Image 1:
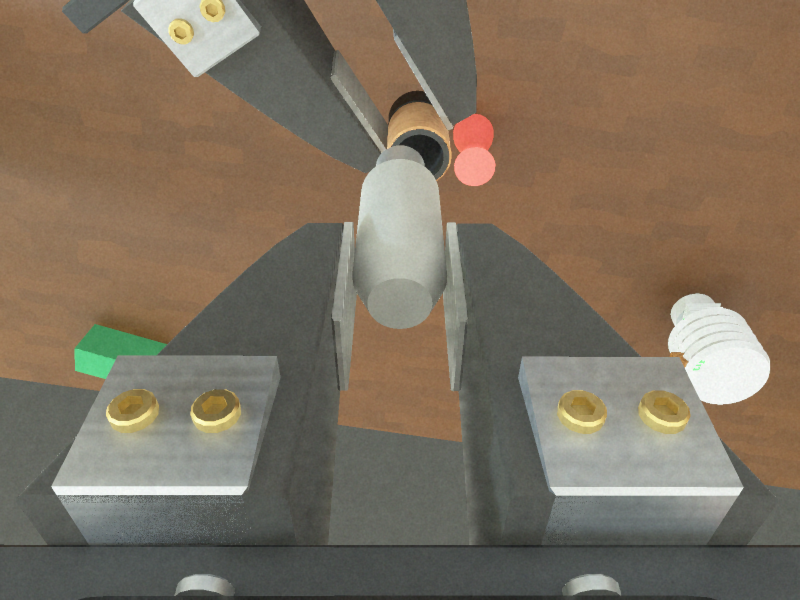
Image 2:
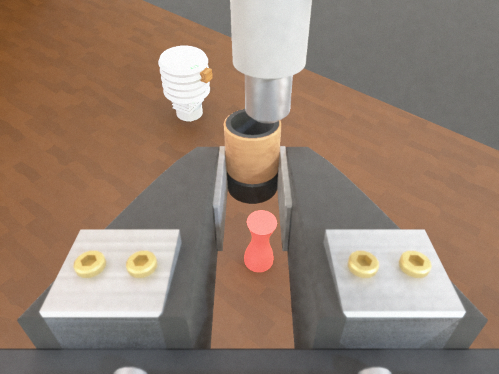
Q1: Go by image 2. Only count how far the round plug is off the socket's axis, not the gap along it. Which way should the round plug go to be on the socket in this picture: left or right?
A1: left
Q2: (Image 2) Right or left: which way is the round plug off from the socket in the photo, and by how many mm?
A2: Right, 3.8 mm
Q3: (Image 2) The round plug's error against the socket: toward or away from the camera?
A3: Toward
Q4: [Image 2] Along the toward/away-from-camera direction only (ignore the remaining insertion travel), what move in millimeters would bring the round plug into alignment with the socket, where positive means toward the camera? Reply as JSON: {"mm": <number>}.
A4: {"mm": -2.2}
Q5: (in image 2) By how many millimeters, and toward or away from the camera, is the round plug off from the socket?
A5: 2.2 mm toward the camera.
